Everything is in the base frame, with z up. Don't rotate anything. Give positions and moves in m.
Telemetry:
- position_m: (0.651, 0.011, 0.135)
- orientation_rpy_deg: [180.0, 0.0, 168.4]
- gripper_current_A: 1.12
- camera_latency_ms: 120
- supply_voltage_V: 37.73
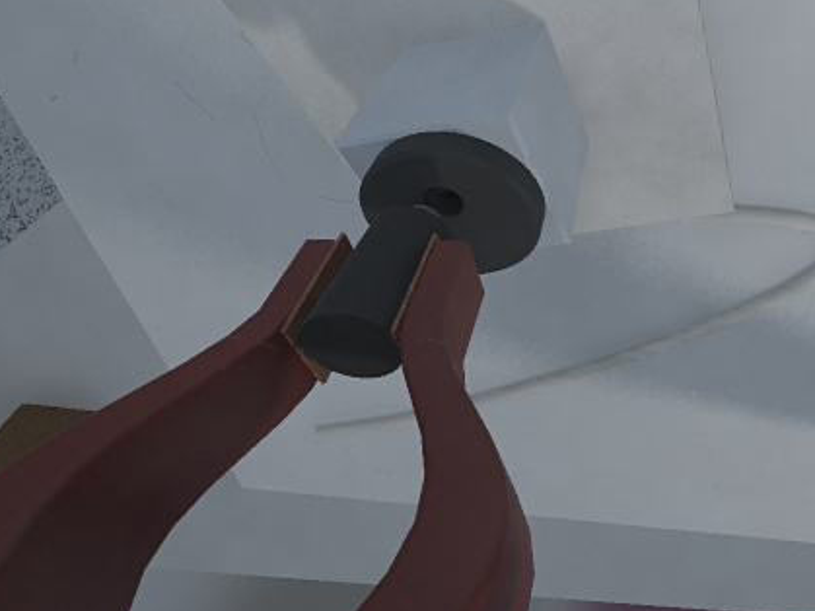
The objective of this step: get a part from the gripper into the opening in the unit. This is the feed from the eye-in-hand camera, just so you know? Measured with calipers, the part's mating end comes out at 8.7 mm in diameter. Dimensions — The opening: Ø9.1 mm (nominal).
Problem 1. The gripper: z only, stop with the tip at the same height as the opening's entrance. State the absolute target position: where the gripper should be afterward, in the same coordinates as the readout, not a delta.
(0.651, 0.011, 0.131)
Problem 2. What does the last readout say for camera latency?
120 ms
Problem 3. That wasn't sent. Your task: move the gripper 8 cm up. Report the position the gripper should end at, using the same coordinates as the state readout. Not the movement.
(0.651, 0.011, 0.215)
